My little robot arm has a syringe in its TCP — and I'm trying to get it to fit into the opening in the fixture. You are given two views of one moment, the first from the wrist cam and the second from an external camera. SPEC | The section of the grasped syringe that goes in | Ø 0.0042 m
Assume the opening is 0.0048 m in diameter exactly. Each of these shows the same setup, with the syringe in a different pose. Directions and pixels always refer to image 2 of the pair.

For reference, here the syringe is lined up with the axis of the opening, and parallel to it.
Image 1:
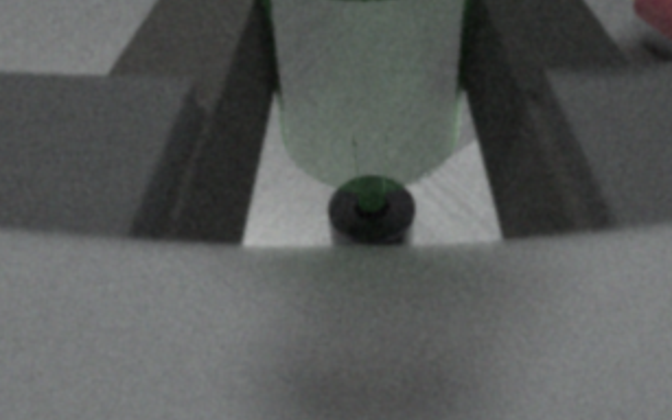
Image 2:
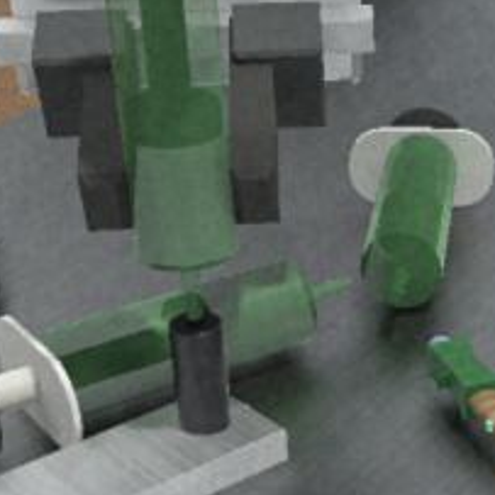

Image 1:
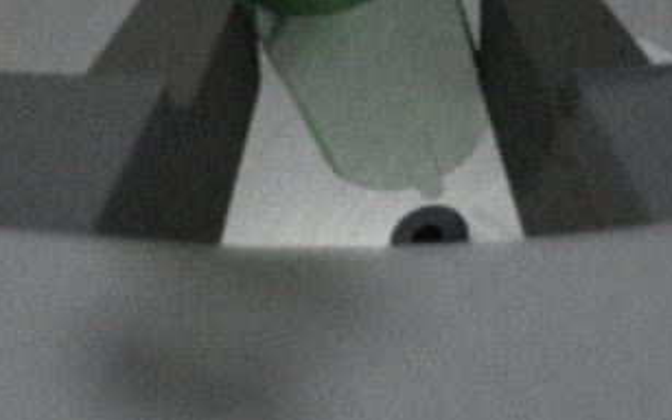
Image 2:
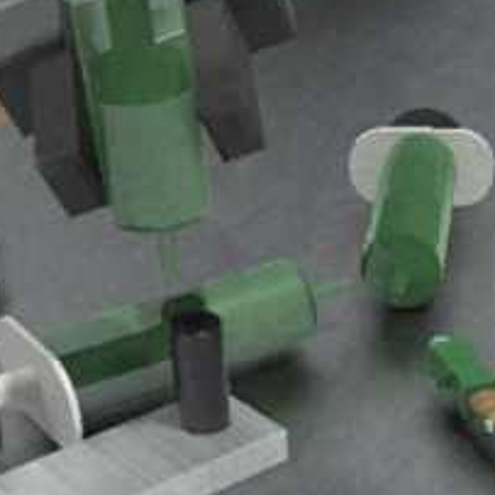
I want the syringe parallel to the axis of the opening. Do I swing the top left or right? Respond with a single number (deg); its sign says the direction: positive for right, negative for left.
3
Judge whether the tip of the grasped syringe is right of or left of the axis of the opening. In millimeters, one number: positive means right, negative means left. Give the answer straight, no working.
-3.8
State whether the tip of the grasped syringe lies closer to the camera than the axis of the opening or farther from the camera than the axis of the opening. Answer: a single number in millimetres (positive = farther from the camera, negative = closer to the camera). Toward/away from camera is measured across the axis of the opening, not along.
-0.2
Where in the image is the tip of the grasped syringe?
(172, 280)
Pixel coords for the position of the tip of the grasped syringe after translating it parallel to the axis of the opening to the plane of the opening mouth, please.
(177, 323)
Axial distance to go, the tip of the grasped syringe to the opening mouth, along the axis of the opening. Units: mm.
10.5 mm

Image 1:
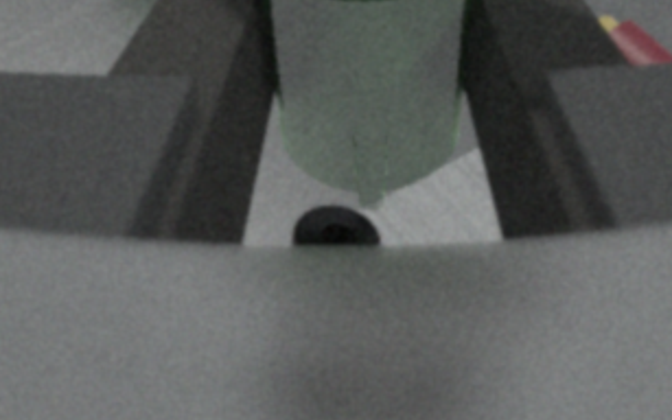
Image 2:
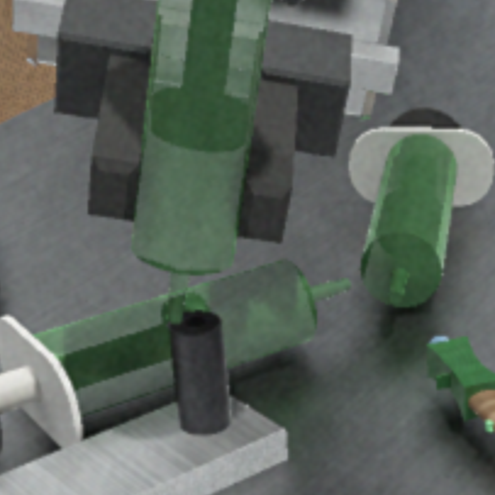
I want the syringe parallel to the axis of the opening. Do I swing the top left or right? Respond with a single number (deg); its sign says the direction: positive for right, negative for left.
-12
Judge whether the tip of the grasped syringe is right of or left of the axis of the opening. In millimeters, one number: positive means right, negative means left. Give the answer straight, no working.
-4.4
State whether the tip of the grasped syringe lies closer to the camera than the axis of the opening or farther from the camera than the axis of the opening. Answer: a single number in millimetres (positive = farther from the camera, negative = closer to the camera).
-4.1
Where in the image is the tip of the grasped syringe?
(174, 319)
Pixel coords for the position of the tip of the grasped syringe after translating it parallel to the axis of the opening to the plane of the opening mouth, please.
(175, 332)
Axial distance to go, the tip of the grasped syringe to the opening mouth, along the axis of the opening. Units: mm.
3.0 mm
